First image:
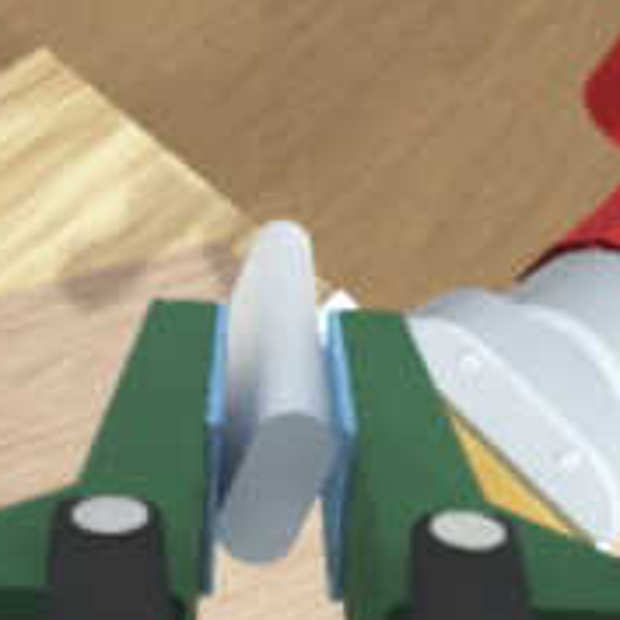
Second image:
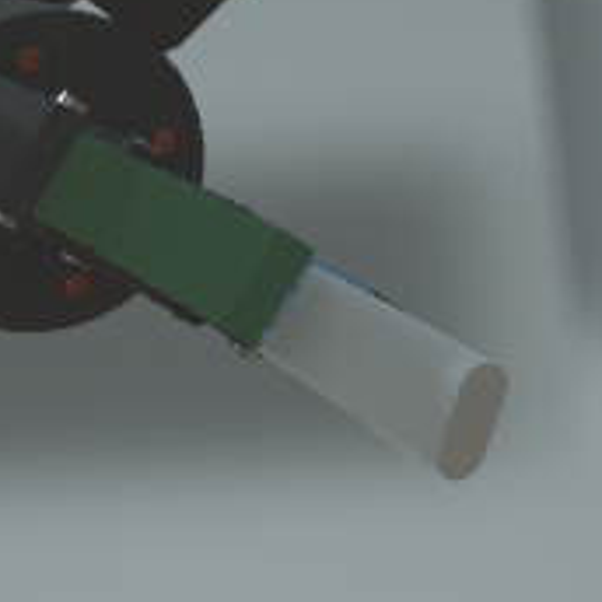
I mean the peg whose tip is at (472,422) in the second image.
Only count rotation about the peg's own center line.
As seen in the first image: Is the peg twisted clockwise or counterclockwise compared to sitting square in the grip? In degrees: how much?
Clockwise, 19°

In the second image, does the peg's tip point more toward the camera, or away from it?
Toward

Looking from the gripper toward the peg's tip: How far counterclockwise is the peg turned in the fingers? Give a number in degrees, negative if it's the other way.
-19
